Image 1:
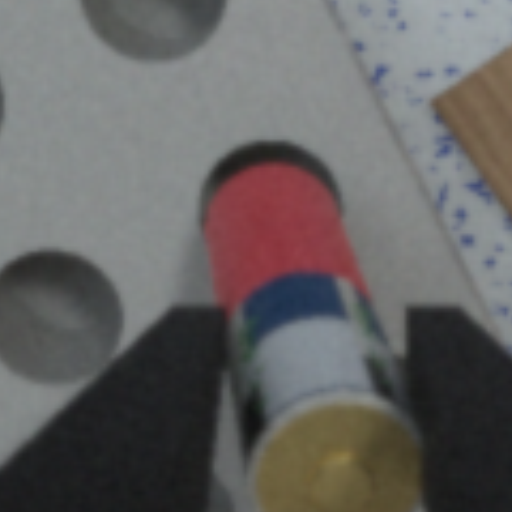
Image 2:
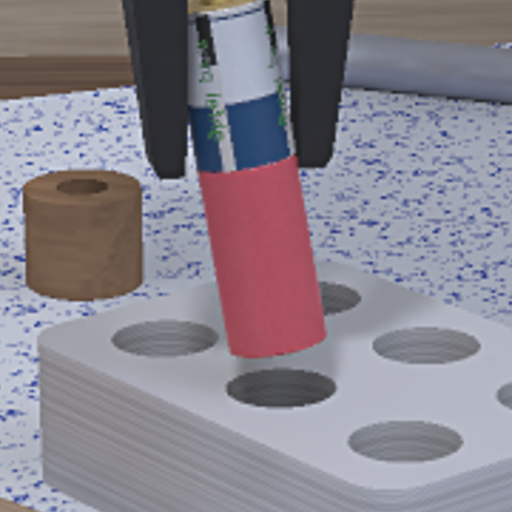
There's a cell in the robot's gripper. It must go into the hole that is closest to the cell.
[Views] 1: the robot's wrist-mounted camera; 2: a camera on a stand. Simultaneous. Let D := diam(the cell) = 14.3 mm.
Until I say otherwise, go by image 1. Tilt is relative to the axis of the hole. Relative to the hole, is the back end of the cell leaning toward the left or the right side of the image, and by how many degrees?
Toward the right side, 8 degrees
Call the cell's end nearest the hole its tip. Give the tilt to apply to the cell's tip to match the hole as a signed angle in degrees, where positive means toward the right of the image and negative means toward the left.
+8°
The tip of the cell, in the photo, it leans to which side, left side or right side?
left
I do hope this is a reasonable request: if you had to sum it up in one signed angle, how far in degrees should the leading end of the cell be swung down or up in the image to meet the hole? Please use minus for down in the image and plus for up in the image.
-8°
